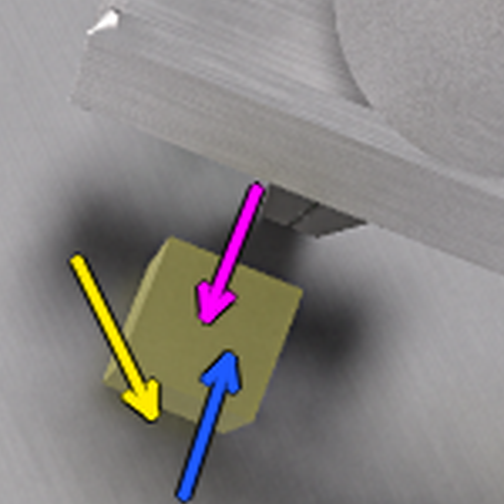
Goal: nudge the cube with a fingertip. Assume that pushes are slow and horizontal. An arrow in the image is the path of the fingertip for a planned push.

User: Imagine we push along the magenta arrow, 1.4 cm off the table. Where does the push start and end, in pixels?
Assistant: From [257, 189] to [206, 316]

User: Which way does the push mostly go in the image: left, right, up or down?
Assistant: down

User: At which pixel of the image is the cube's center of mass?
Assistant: [198, 338]

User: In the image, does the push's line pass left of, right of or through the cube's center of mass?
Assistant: Through it

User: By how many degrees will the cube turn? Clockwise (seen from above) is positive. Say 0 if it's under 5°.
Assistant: 0
